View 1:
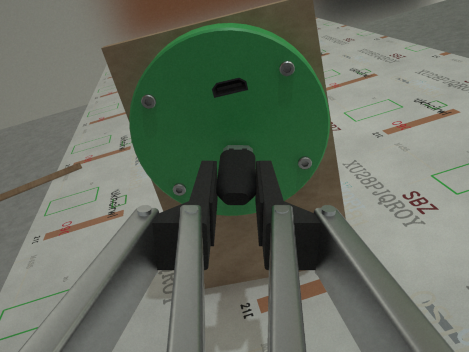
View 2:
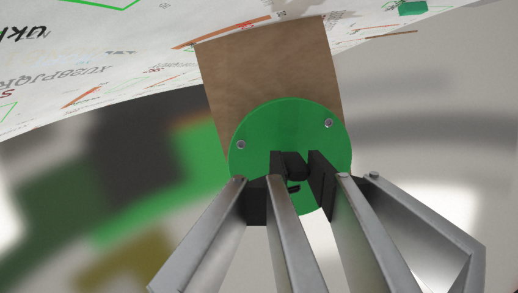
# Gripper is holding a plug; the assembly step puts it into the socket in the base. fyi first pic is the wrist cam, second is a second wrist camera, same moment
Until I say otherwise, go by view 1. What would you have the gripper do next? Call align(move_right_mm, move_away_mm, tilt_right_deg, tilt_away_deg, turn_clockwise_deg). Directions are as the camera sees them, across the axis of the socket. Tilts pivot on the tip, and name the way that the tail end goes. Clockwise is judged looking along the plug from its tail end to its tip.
align(-5.1, -29.5, 1, -2, -14)
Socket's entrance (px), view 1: [229, 87]
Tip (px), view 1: [238, 149]
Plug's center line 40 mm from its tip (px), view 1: [236, 194]
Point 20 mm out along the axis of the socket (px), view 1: [228, 101]
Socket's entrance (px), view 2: [290, 190]
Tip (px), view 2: [287, 154]
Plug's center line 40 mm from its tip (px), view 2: [297, 174]
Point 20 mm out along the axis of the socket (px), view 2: [294, 203]
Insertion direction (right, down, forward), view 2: [-0.01, -0.28, 0.96]
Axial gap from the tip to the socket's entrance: 1.9 mm
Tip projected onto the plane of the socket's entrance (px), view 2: [286, 153]
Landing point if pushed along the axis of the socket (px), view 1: [238, 147]
